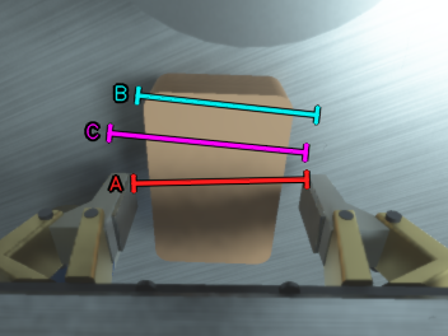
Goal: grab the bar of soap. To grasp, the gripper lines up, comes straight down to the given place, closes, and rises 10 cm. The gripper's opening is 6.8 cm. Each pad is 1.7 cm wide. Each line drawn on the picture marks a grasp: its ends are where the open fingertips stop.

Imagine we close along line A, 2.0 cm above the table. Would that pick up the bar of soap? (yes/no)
yes
